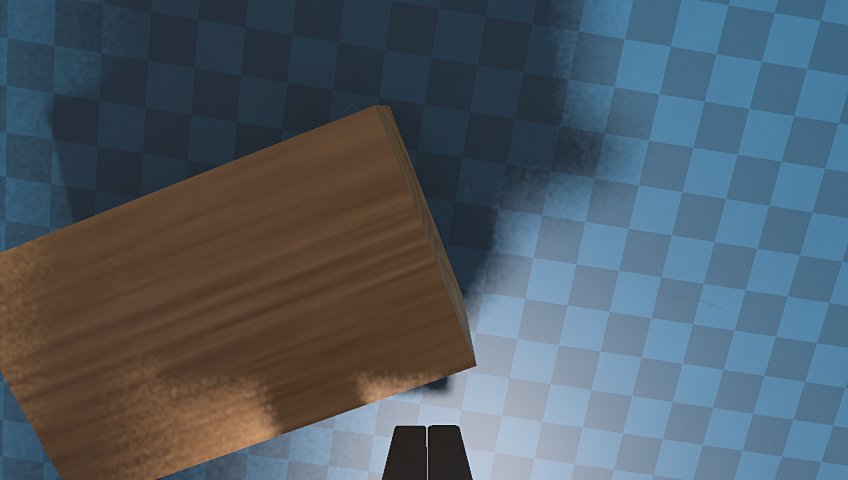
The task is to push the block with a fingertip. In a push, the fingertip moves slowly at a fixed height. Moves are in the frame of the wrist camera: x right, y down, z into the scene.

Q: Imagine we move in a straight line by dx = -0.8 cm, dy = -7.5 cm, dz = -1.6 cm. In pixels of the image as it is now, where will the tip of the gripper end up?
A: (393, 162)

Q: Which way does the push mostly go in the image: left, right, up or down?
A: up

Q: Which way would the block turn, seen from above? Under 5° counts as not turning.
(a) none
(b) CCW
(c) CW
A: b
